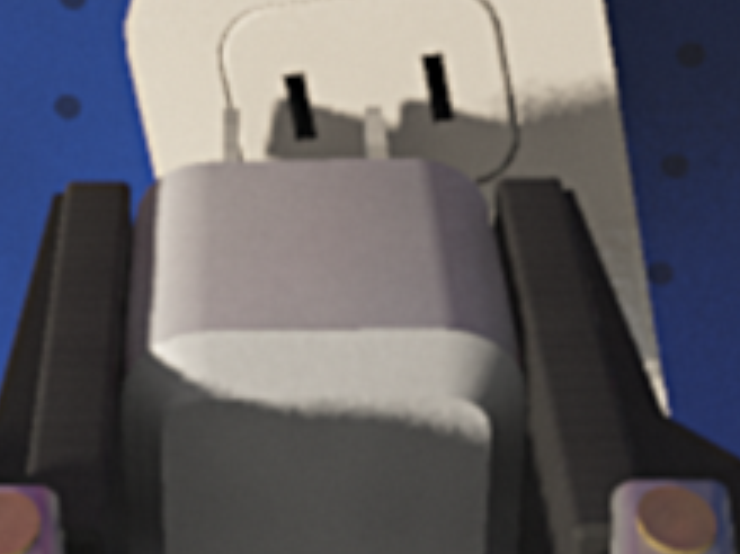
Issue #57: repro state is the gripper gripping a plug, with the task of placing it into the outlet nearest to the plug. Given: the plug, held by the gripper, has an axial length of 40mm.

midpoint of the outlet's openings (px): x=368, y=97

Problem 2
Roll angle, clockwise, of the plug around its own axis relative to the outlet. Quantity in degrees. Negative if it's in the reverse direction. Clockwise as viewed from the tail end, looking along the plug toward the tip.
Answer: 11

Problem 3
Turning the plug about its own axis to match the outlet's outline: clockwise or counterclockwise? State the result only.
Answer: counterclockwise

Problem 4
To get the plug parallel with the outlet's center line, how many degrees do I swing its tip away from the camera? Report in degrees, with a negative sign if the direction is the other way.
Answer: 7
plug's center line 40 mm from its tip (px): x=324, y=509
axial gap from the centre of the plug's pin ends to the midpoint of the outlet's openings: 2.2 mm

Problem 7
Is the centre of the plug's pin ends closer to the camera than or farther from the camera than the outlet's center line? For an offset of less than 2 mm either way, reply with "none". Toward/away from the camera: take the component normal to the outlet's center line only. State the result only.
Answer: farther

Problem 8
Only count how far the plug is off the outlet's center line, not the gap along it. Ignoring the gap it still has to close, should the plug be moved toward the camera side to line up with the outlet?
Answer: Yes
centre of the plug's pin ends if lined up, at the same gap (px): x=368, y=110
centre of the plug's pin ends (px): x=302, y=132

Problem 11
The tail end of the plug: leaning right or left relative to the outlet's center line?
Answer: right
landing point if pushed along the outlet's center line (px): x=302, y=119

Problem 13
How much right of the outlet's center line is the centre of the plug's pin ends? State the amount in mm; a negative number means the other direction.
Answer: -6.0
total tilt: 8°
